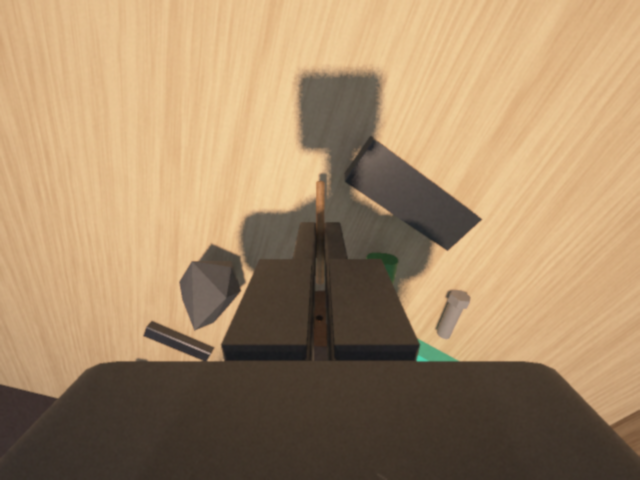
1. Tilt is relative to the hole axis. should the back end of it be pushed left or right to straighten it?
right
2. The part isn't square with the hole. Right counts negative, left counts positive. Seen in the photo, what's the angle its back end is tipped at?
5°
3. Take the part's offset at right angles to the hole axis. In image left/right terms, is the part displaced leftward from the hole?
Yes
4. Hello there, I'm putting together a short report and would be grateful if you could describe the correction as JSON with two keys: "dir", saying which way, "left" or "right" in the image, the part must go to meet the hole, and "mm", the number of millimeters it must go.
{"dir": "right", "mm": 2.0}
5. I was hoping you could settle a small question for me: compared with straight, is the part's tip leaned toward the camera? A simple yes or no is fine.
Yes
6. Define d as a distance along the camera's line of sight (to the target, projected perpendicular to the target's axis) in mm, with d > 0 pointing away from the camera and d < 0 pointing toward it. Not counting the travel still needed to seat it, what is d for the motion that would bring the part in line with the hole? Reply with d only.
8.7
